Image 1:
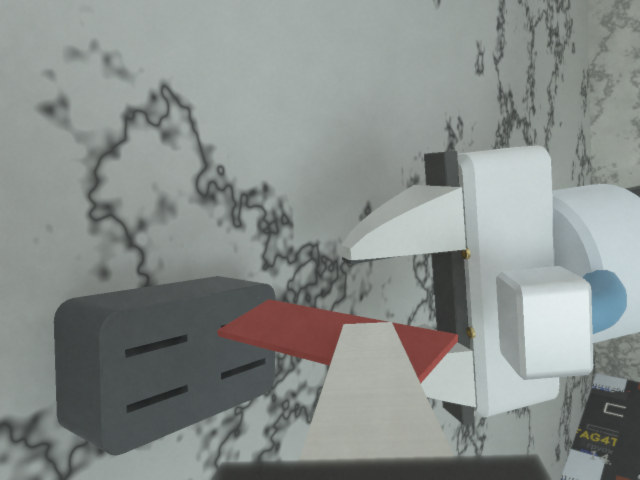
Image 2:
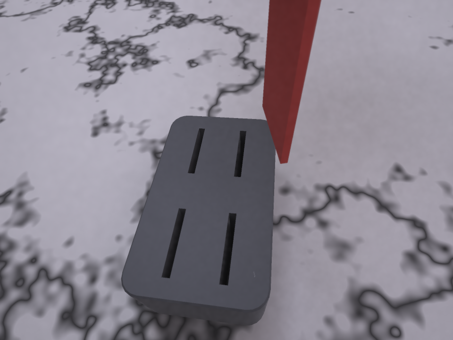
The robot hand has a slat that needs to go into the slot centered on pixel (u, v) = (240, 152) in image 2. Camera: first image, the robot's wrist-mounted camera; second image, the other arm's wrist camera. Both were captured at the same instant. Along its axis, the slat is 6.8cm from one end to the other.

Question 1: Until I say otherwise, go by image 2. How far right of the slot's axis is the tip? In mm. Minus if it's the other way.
11.2
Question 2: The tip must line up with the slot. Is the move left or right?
left
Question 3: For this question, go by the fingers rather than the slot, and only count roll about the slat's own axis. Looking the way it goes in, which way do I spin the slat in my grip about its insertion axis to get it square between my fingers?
Clockwise
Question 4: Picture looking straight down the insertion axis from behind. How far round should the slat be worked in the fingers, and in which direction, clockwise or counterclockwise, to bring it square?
6.7° clockwise
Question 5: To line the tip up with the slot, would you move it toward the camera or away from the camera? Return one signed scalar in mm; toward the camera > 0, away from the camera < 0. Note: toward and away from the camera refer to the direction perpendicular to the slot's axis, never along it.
-14.0
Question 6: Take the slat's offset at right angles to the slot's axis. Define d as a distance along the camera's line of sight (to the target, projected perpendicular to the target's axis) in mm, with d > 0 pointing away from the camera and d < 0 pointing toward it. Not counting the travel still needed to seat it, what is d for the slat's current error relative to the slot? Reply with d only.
-14.0
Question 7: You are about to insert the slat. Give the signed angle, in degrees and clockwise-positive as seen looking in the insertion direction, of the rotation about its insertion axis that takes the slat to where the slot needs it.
+15.0°
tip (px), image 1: (244, 316)
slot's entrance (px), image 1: (157, 345)
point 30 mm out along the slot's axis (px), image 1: (217, 364)
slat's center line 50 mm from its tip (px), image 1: (376, 346)
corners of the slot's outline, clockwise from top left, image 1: (125, 349), (187, 334), (187, 341), (125, 358)
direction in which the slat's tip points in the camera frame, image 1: [-0.79, -0.07, 0.61]
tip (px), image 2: (273, 132)
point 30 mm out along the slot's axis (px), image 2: (239, 94)
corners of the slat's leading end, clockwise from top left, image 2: (262, 106), (268, 105), (287, 163), (280, 164)
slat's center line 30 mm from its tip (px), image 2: (285, 35)
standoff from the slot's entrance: 27.3 mm
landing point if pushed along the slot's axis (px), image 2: (267, 182)
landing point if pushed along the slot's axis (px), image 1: (190, 304)
